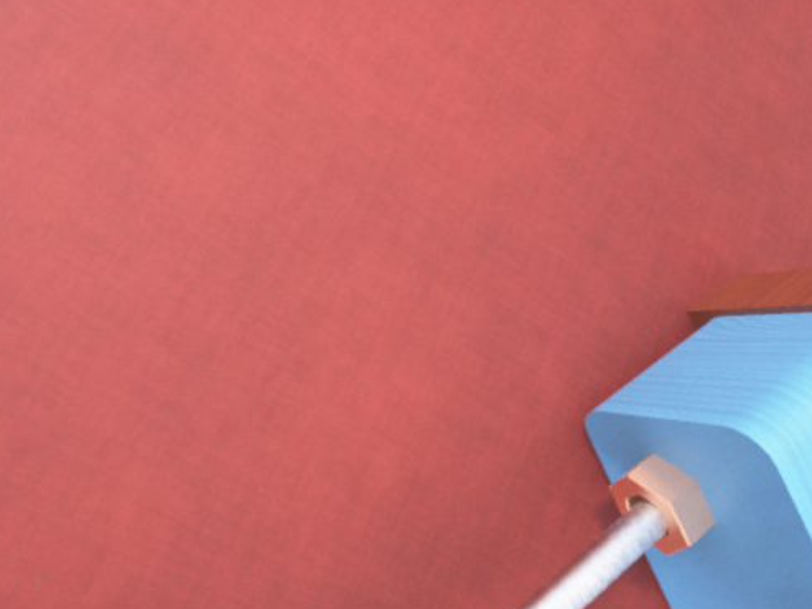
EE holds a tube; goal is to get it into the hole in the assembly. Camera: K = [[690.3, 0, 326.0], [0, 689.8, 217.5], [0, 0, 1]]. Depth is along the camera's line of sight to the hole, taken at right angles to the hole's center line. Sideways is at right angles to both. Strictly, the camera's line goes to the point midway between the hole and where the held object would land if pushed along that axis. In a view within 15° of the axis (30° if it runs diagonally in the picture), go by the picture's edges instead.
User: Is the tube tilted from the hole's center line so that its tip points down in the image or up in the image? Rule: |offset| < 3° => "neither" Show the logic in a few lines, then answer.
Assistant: Tip at (651, 516)
20 mm back along its center line: (585, 576)
If it were straight, that would be at (585, 576)
The difference has a component of 0.0 px down in the image
At about 6.2 px/mm, that's 0.0 / 6.2 = 0.0 mm
Its tail end leans asin(0.0 / 20) = 0° that way
=> neither

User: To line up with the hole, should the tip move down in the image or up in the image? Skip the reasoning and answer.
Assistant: up

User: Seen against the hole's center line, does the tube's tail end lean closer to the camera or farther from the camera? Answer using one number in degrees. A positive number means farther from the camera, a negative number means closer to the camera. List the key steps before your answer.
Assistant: Tip at (651, 516)
20 mm back along its center line: (585, 576)
If it were straight, that would be at (585, 576)
The difference has a component of 0.0 px farther from the camera
At about 2.22 px/mm, that's 0.0 / 2.22 = 0.0 mm
Its tail end leans asin(0.0 / 20) = 0° that way
=> 0

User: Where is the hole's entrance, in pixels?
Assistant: (646, 516)

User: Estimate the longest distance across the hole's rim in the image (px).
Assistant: 53

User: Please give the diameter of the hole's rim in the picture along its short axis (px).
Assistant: 23

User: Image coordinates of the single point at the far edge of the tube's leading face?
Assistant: (645, 522)

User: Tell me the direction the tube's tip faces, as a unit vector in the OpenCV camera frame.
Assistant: [0.83, -0.40, 0.40]

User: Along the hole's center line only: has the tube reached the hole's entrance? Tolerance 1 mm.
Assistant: yes

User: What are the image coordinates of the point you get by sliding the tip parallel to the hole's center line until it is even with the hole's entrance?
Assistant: (652, 516)
